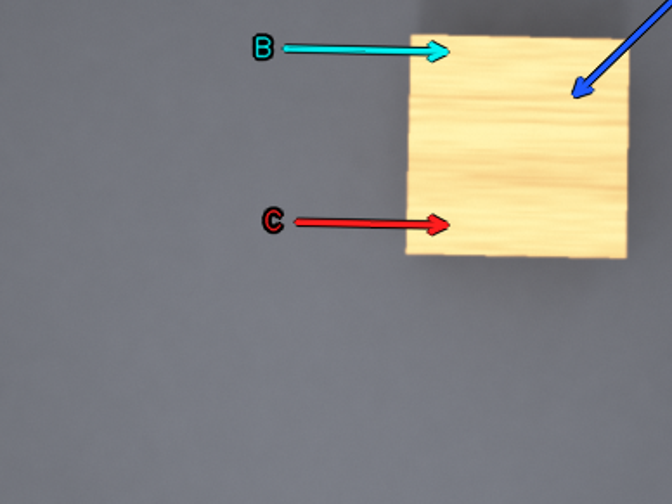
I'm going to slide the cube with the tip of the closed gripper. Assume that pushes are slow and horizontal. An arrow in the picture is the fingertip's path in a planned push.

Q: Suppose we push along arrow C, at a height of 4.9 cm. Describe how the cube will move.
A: It slides, and turns counterclockwise by about 20° (seen from above).

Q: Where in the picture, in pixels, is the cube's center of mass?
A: (513, 151)

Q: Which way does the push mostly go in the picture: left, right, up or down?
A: right

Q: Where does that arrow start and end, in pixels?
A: From (297, 222) to (444, 225)
